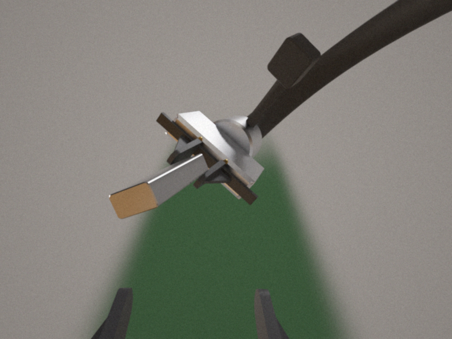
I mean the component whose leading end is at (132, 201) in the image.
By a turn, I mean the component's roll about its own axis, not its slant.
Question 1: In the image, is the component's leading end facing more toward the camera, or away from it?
toward
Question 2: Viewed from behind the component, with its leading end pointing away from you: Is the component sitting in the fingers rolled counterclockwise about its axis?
yes
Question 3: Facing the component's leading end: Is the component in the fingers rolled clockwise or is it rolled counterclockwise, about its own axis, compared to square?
clockwise
